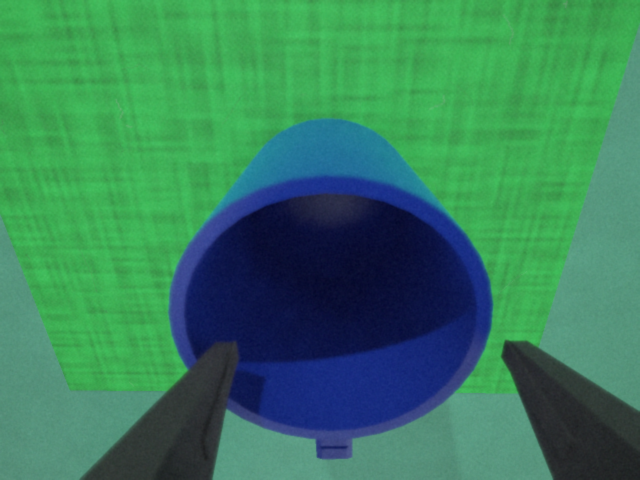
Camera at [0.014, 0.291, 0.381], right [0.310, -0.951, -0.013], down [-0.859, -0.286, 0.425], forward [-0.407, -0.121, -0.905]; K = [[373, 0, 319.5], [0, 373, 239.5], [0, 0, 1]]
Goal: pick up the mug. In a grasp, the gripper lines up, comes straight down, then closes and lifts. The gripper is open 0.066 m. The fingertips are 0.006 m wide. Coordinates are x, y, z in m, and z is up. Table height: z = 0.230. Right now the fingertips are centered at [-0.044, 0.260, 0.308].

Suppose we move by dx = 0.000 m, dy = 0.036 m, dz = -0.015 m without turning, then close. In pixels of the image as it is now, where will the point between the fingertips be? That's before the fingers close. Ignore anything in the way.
[240, 279]

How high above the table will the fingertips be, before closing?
0.063 m

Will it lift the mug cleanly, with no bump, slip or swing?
Yes.

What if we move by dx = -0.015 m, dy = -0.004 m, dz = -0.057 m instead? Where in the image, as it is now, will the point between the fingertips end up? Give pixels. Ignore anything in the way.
[350, 282]

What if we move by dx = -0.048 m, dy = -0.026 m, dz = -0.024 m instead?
[381, 418]

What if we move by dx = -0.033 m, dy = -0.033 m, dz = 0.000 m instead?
[432, 457]
